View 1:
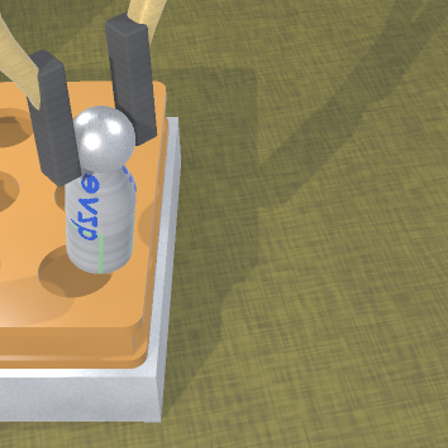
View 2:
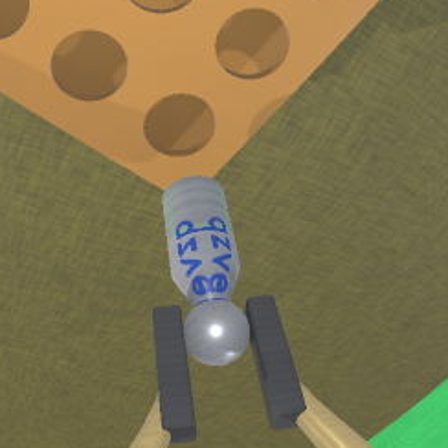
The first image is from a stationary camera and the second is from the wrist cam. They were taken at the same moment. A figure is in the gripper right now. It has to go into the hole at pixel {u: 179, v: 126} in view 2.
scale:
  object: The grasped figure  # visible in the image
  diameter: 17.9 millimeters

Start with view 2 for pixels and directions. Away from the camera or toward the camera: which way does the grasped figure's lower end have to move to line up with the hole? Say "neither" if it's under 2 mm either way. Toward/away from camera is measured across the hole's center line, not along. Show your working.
View 2: leading end at (193, 195), hole at (179, 126)
View 1: leading end at (99, 248), hole at (76, 269)
Let g be the gap along the axis, d the offset away from view 2's camera, and s the offset to the right in view 2
s ≈ -0.4 mm
In view 2 it looks 20.5 mm out along the axis: 0.5 g + 0.87 d = 20.5
In view 1 it looks 4.5 mm out along the axis: 0.7 g - 0.59 d + 0.41 s = 4.5
Solving: g = 17.9 mm, d = 13.3 mm
Answer: Toward
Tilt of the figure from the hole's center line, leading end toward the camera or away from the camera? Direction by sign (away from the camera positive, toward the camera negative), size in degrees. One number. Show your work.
Leading end at (193, 195)
50 mm back along its center line: (219, 354)
If it were straight, that would be at (220, 333)
The difference has a component of 23.9 px away from the camera
At about 2.49 px/mm, that's 23.9 / 2.49 = 9.6 mm
Its tail end leans asin(9.6 / 50) = 11° that way, so its leading end points toward the camera
Answer: -11
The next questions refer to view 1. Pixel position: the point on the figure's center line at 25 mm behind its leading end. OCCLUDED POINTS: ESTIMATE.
(100, 190)
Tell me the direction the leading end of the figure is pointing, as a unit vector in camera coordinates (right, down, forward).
[-0.11, 0.62, 0.78]
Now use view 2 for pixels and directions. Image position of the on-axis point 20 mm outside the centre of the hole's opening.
(187, 162)
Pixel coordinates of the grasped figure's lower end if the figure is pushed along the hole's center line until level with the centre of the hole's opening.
(186, 162)
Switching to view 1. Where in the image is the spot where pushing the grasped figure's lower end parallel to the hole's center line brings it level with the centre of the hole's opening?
(106, 292)
